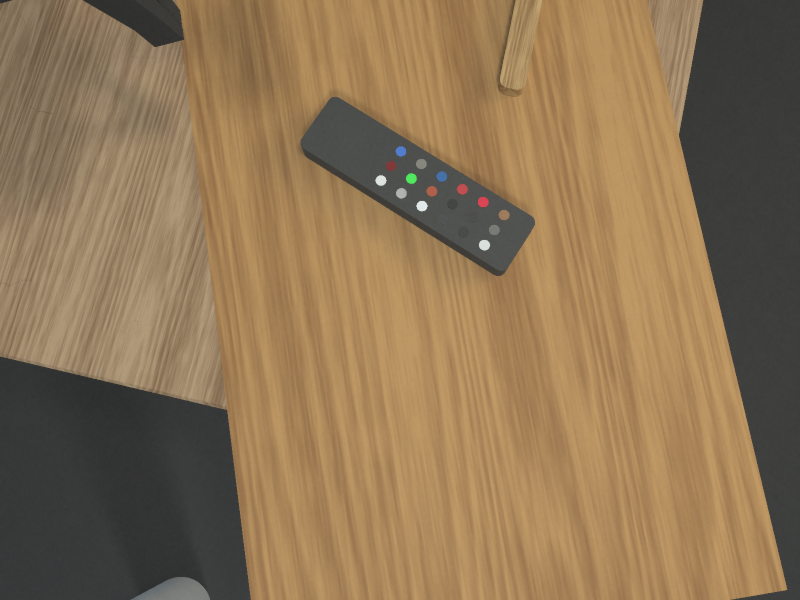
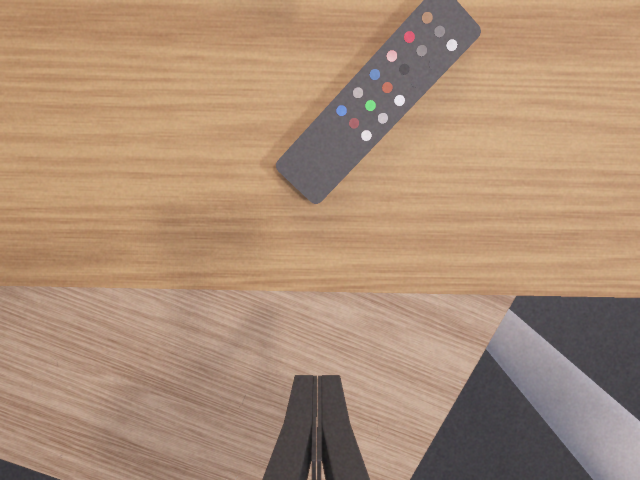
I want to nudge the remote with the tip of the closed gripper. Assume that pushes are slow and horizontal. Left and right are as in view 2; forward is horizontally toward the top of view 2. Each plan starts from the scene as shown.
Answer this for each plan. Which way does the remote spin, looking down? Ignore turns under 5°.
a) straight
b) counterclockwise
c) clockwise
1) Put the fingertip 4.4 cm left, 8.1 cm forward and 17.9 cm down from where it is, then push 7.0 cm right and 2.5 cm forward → b
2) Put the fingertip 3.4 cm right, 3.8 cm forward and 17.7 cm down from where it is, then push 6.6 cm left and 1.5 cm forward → c
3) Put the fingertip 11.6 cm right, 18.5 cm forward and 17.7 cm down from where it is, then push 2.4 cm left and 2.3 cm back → a
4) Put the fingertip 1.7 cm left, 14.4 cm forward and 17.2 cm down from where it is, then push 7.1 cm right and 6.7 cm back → b
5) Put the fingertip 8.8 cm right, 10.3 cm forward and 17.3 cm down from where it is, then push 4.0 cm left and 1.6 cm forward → b
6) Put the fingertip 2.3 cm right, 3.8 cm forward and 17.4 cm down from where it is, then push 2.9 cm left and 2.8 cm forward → c
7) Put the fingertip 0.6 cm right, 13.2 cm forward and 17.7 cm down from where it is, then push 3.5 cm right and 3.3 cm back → b
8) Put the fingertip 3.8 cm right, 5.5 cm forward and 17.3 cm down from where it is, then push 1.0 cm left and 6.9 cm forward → c
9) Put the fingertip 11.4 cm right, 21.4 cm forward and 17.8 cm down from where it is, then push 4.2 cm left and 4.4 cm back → a
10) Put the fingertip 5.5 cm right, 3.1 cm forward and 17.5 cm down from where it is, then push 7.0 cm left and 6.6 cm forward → c
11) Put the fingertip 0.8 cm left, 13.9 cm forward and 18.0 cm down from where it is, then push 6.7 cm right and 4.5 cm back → b
